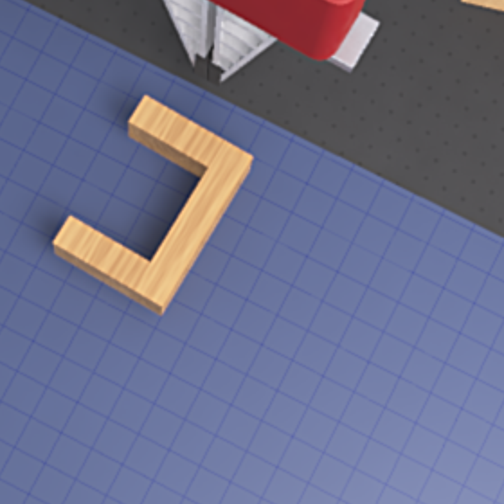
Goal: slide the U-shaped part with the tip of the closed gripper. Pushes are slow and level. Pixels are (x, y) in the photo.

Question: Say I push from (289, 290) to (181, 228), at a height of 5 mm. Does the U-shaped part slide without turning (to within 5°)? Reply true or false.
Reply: true
